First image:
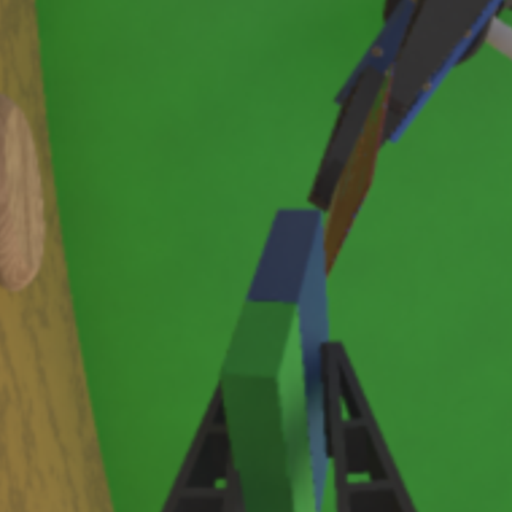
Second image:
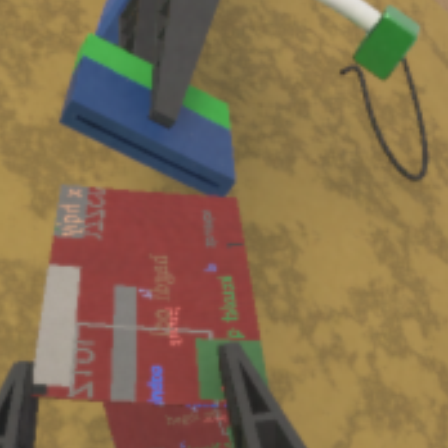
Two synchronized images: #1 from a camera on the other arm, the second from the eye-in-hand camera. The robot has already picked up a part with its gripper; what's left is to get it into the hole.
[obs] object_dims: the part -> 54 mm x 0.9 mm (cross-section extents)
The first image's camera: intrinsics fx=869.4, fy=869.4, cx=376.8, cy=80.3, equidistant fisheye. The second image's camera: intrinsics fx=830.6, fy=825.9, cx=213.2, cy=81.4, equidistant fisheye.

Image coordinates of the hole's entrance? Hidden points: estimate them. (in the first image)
[307, 326]
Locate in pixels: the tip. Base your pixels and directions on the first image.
[331, 265]
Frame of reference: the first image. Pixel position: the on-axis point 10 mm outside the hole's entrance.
[312, 302]
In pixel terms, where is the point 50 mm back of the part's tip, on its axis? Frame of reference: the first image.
[352, 176]
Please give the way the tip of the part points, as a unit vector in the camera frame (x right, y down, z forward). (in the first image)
[-0.09, 0.37, -0.92]
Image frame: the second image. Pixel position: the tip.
[149, 192]
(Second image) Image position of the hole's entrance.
[149, 152]
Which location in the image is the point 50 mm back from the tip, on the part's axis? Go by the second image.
[150, 300]
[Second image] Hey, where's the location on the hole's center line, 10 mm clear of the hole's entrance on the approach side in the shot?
[147, 168]
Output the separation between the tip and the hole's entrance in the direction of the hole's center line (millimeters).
27.3 mm
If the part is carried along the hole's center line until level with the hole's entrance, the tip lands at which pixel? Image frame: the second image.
[152, 147]
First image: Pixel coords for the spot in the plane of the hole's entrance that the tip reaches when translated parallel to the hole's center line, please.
[318, 326]
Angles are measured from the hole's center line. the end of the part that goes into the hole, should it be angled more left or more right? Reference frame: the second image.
right
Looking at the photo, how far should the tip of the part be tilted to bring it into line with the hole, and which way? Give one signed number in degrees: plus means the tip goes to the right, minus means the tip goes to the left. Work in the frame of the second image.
2°
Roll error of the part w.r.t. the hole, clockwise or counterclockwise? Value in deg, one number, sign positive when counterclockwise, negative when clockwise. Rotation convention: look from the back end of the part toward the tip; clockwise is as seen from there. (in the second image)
24
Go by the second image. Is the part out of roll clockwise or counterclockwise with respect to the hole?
counterclockwise
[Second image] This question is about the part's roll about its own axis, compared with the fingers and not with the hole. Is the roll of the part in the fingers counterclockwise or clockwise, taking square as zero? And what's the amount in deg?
clockwise, 10°
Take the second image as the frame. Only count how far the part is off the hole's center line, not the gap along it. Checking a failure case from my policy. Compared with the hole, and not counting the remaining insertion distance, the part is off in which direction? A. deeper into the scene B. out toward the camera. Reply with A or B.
B
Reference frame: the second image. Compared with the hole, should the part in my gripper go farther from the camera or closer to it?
It should go farther from the camera.
